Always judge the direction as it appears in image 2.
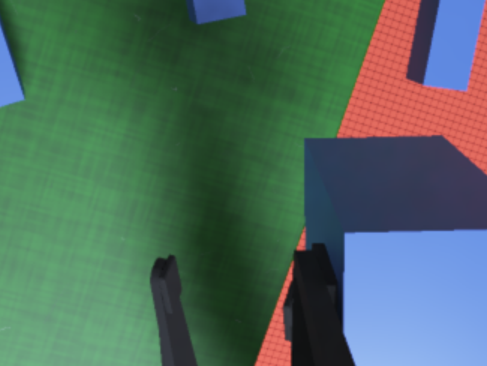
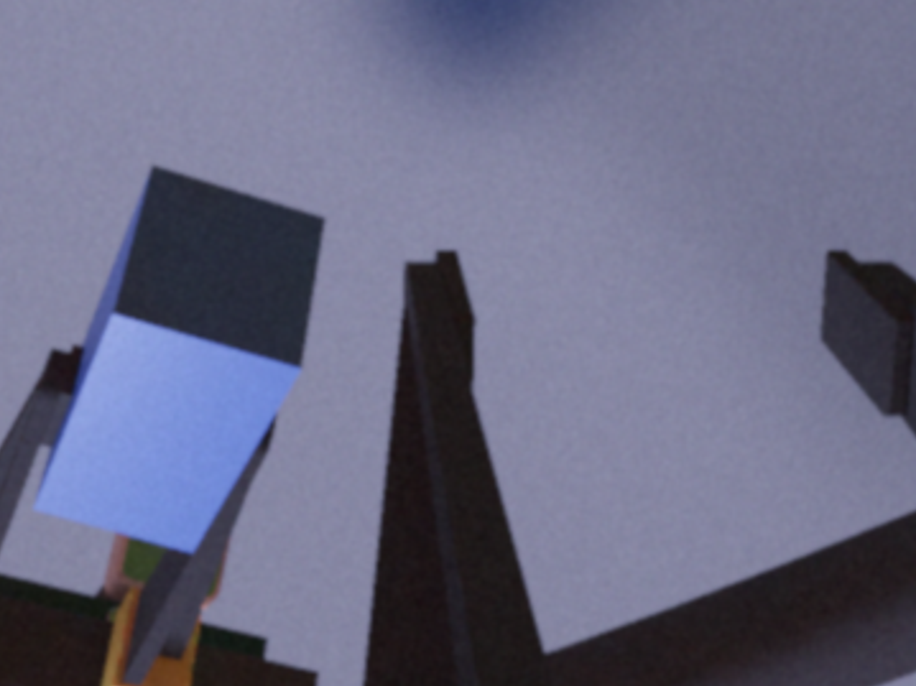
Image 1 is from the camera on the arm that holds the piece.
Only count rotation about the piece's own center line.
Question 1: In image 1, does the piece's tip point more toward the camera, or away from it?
away
